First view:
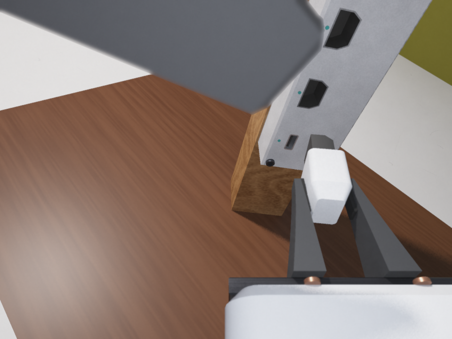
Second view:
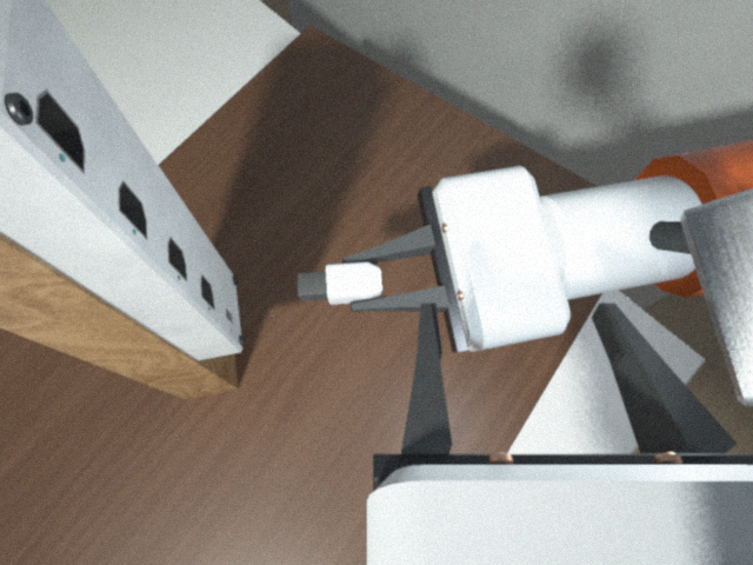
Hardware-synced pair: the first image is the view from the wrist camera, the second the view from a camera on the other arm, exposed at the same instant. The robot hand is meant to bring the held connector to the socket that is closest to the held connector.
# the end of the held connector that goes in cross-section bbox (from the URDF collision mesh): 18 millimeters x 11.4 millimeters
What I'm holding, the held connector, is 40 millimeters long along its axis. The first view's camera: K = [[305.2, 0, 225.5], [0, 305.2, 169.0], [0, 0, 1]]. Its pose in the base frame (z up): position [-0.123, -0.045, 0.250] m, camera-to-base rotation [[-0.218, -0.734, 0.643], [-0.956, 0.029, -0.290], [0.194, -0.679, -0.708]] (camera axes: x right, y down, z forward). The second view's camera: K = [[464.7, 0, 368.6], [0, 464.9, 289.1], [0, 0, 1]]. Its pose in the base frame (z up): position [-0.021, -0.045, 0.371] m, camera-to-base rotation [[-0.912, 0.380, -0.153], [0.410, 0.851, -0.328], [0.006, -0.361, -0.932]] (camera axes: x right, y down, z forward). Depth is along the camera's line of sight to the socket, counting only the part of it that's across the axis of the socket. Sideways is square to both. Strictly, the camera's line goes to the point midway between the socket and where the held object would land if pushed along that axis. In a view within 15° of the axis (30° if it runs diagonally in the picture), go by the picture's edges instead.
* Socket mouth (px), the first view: [313, 94]
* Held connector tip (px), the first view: [318, 148]
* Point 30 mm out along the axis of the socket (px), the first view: [324, 126]
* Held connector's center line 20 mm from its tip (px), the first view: [322, 177]
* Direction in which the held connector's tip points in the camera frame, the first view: [0.12, -0.71, 0.69]
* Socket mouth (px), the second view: [207, 291]
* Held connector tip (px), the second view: [299, 287]
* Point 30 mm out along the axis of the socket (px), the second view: [269, 280]
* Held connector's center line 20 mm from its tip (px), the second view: [339, 284]
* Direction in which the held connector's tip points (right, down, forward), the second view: [-1.00, 0.07, -0.05]
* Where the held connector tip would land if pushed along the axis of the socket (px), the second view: [211, 303]
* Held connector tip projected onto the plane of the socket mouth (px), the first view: [303, 99]
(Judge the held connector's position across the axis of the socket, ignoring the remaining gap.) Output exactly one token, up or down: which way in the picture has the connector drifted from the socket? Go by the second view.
down
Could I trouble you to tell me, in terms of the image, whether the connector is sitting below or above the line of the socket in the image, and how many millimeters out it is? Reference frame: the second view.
Below, 6.1 mm
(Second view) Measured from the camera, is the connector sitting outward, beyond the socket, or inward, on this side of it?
Outward
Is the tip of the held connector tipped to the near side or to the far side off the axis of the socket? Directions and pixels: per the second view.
Far side
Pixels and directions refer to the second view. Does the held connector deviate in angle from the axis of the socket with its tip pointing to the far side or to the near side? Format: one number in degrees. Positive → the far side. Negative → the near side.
2
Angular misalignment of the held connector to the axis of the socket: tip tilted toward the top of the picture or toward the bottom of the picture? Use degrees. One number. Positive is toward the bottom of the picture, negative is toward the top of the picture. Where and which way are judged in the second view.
-7
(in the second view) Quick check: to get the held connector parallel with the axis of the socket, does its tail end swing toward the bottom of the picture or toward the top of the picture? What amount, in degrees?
Up, 7°
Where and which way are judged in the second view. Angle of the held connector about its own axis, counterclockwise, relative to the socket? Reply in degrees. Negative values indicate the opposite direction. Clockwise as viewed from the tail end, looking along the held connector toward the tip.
11
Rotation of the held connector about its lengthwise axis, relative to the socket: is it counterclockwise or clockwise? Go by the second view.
Counterclockwise
